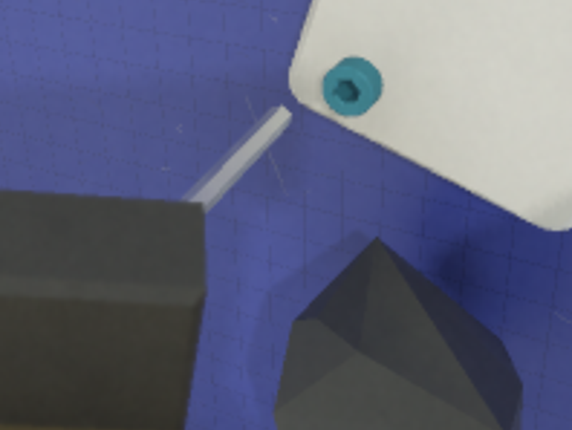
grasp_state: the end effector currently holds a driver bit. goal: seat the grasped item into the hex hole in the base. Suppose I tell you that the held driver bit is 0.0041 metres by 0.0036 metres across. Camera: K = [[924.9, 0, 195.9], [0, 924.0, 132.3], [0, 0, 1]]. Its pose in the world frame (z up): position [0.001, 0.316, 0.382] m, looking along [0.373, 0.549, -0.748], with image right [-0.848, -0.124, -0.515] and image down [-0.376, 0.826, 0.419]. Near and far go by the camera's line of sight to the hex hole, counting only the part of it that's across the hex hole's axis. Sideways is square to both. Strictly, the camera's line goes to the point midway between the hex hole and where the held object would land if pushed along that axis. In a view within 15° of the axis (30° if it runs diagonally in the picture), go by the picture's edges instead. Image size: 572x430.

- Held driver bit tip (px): (281, 115)
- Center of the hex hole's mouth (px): (346, 92)
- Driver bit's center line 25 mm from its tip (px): (206, 192)
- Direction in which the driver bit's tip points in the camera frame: [0.51, -0.47, 0.72]
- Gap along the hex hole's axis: 13 mm

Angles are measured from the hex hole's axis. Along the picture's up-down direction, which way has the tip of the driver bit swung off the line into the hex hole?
Upward

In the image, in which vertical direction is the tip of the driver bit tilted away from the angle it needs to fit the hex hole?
Up

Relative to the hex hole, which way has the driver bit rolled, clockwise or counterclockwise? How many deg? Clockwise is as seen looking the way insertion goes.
Unclear from this view: probably between 10.0° clockwise and 24.0° counterclockwise. A closer look or another angle would help.

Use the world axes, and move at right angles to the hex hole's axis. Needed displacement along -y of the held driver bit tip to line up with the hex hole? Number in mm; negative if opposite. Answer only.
1

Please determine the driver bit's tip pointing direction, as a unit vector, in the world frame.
[0.02, -0.06, -1.00]

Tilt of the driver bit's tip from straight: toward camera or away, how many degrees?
Toward, 2.5°

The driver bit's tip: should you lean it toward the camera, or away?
away

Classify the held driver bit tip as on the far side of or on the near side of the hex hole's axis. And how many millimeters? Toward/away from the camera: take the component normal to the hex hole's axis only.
Far side, 4 mm

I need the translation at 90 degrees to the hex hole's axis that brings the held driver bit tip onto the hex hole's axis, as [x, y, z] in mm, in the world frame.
[-6.1, -1.0, 0.0]

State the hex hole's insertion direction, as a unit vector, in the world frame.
[0.00, 0.00, -1.00]

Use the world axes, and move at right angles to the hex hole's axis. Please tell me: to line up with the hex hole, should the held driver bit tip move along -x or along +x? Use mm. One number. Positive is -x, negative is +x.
6

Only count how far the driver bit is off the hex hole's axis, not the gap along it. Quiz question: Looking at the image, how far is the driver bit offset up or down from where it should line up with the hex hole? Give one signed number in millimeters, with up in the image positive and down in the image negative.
+5 mm

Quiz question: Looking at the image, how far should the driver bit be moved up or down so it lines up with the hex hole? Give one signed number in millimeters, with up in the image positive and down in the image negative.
-5 mm
